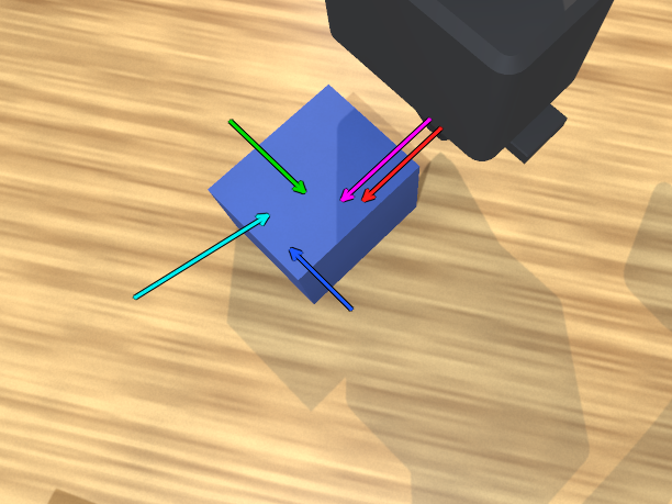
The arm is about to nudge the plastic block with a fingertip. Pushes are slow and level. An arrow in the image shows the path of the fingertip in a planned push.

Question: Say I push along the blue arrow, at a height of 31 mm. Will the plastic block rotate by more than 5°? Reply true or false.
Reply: true
